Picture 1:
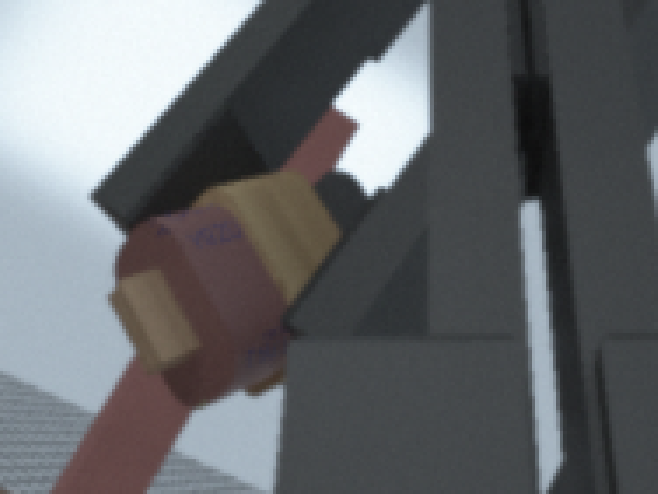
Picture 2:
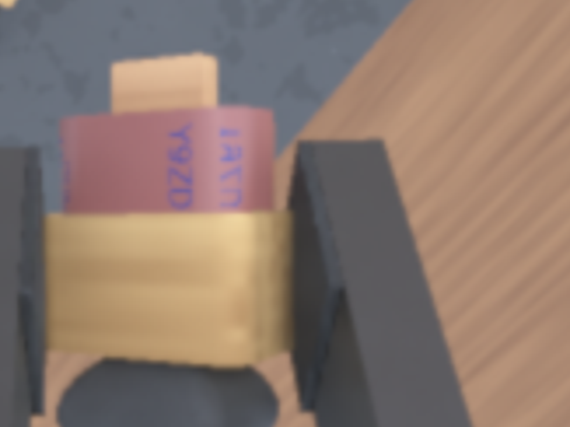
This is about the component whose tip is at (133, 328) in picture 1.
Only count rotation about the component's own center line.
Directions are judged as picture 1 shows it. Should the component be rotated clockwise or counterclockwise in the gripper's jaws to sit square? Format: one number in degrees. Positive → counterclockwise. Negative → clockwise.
32

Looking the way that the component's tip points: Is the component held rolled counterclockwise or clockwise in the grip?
counterclockwise

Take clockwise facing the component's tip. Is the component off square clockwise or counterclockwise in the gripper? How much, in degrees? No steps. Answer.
32° clockwise

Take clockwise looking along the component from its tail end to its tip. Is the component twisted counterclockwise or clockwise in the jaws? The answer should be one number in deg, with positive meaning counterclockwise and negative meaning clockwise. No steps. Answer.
32
